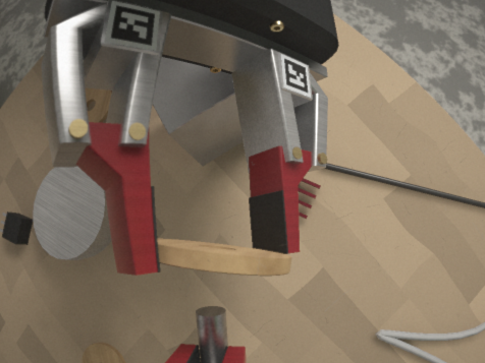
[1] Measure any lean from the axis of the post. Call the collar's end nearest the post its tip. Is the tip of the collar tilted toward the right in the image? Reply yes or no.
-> no
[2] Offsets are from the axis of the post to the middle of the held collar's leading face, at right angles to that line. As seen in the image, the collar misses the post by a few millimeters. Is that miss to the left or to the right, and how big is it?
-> To the right, 2.7 mm
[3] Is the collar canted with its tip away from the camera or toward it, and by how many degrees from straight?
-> Tip toward the camera, 5°
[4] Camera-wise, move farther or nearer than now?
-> Farther
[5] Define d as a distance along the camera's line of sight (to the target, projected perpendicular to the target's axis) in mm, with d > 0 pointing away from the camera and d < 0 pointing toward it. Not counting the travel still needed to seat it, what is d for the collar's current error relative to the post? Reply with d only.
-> -3.5
